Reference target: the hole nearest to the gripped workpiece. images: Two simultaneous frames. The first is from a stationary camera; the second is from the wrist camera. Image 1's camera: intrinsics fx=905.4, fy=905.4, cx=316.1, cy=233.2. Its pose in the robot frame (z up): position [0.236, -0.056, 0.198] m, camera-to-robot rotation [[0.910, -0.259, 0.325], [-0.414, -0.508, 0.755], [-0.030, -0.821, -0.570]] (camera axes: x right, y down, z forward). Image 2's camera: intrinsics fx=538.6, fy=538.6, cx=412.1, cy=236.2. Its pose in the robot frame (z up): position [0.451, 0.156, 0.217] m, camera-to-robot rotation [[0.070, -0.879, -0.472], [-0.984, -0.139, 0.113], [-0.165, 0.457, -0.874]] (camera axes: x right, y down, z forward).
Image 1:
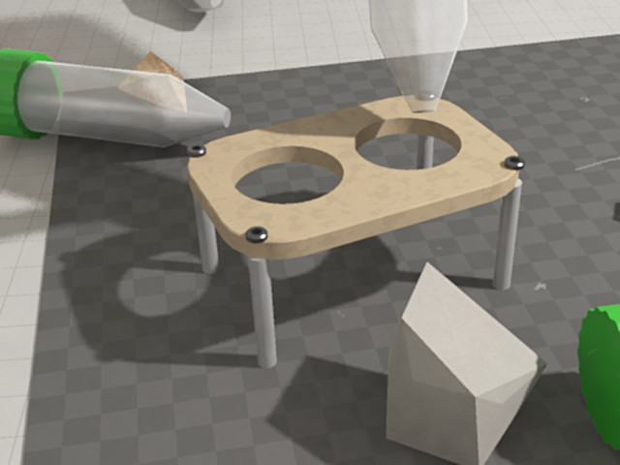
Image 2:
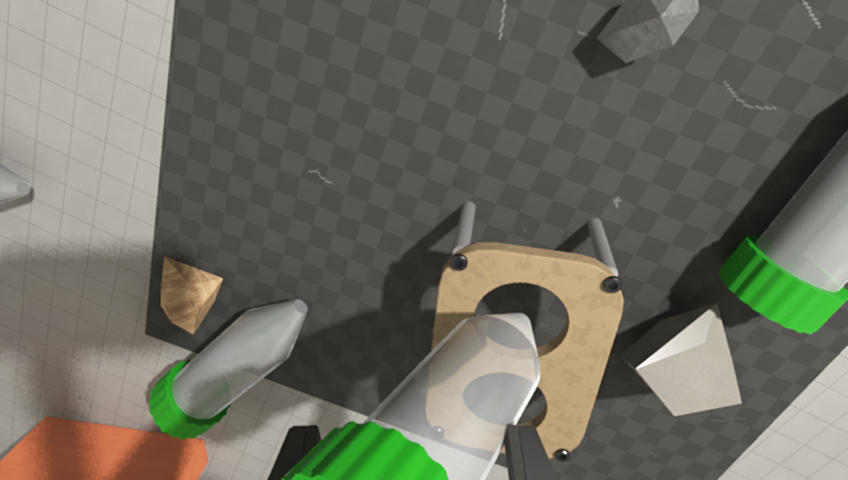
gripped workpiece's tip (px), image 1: (423, 111)
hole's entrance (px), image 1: (407, 142)
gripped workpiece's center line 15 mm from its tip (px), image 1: (420, 56)
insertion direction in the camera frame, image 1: [0.03, 0.82, 0.57]
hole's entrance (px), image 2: (520, 322)
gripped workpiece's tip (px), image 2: (520, 322)
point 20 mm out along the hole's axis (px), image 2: (521, 363)
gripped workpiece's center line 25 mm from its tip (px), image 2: (489, 363)
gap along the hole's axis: 8 mm
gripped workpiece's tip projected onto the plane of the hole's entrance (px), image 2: (519, 307)
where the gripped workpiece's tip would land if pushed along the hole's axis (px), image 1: (422, 136)
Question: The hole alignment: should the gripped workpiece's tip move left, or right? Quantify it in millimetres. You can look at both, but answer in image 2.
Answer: 0 mm
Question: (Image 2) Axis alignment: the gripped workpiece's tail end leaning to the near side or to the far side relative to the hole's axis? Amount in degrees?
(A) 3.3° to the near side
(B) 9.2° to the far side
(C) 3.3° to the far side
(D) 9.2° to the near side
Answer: D
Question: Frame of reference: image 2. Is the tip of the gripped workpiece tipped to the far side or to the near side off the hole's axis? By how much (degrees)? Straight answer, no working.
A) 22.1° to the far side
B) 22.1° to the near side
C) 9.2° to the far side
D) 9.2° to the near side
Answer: C
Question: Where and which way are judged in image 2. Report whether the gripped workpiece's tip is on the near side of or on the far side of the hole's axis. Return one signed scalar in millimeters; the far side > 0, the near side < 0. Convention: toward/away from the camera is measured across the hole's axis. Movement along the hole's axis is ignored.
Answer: -6
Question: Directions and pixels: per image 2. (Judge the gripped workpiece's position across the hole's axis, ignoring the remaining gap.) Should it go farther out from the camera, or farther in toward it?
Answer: Farther out from the camera, 6 mm.
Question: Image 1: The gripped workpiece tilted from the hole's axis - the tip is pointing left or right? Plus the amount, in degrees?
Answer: 5.4° right
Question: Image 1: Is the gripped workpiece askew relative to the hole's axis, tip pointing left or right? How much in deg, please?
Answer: 5.4° right
